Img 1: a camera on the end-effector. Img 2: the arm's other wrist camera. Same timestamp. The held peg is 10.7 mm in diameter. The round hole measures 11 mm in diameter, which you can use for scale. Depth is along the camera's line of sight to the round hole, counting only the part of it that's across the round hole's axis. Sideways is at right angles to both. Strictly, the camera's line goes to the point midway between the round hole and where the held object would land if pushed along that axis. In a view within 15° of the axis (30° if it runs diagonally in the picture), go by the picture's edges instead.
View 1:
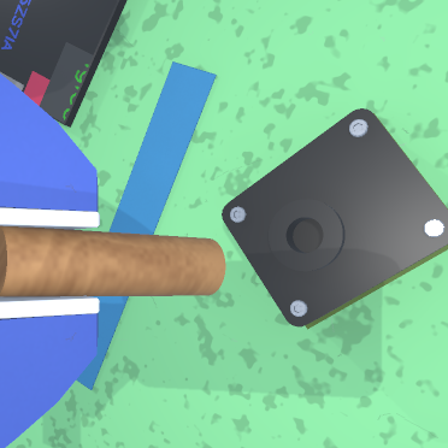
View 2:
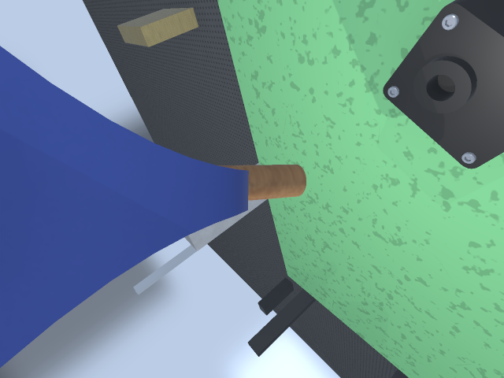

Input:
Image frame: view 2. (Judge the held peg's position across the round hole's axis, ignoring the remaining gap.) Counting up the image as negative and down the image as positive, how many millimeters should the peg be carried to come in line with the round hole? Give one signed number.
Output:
+5.4 mm

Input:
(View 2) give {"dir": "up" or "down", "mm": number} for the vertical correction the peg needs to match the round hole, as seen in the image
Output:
{"dir": "down", "mm": 5.4}

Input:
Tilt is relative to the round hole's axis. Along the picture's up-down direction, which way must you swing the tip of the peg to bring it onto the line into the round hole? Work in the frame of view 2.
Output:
Upward

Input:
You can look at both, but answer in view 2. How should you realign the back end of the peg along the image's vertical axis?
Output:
Tilt it down

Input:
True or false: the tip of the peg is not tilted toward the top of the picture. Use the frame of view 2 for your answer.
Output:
True

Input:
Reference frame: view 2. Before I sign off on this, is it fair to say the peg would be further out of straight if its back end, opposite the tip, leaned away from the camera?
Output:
No

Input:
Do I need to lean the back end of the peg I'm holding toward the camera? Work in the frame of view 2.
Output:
No.

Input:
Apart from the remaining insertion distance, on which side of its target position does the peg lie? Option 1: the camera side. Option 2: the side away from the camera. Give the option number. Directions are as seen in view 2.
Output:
2
